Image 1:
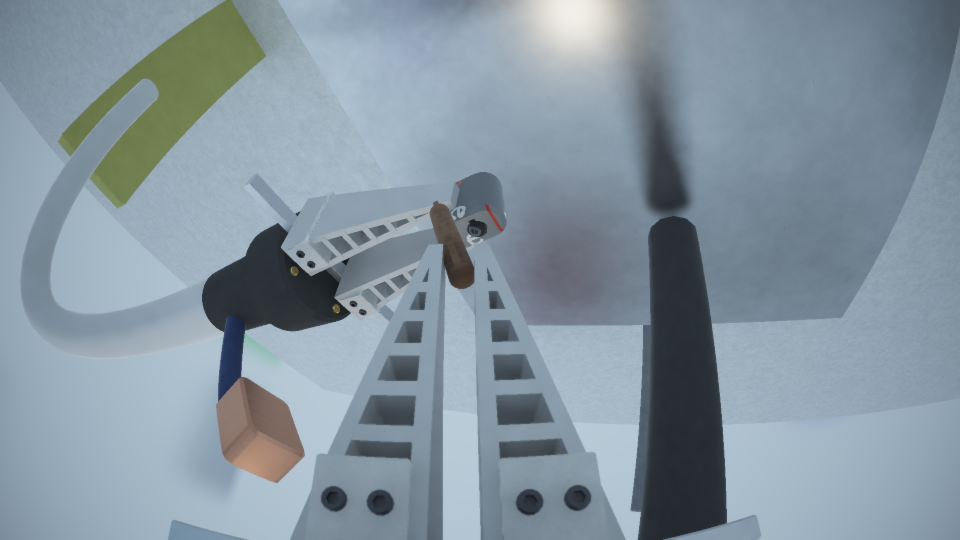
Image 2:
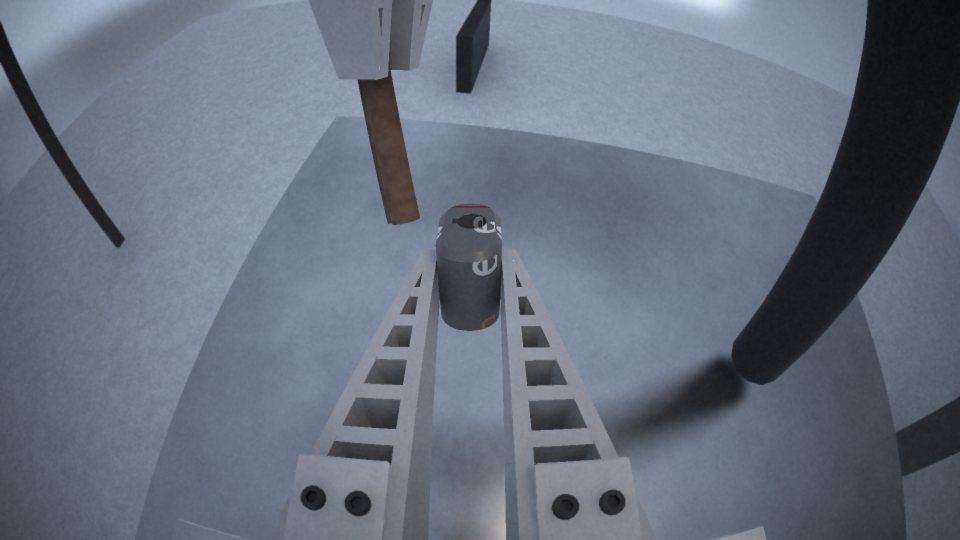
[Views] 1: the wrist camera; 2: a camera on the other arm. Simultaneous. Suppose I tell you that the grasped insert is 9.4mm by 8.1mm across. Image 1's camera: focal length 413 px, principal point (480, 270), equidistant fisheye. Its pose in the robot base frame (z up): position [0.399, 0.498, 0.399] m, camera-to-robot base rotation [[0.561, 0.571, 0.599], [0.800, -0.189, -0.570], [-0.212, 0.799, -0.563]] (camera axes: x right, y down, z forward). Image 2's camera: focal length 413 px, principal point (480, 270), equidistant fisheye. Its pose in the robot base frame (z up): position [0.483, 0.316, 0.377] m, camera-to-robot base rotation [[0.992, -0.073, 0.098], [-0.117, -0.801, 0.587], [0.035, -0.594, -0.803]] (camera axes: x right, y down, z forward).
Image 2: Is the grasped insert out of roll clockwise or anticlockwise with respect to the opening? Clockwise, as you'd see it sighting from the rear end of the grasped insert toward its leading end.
Clockwise
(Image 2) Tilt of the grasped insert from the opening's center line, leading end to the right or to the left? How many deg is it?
8 degrees right
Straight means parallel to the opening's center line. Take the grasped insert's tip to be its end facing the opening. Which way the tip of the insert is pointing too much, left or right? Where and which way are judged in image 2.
It points too much to the right.
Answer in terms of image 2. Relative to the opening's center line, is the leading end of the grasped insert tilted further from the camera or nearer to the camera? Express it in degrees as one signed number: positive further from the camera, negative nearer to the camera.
-18
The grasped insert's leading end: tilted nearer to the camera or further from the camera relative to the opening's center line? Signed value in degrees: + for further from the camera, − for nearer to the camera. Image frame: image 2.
-18
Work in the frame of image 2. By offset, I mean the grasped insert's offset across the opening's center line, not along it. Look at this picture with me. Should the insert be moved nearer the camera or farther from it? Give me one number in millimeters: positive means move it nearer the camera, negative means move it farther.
-5.6 mm
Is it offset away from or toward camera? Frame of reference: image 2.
Toward
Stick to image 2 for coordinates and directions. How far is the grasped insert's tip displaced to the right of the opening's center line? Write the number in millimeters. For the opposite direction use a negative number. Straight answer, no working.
-19.0
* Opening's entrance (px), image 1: (477, 229)
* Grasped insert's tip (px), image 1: (439, 213)
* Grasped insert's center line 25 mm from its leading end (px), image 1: (448, 237)
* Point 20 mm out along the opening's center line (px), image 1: (478, 262)
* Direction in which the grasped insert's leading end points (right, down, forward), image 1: [-0.21, -0.46, 0.86]
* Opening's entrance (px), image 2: (471, 220)
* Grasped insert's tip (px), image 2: (406, 220)
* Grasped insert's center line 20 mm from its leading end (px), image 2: (391, 150)
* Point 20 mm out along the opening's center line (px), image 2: (471, 158)
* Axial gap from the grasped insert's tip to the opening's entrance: 4.7 mm
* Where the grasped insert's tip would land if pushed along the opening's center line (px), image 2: (407, 234)
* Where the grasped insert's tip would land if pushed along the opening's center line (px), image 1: (440, 206)
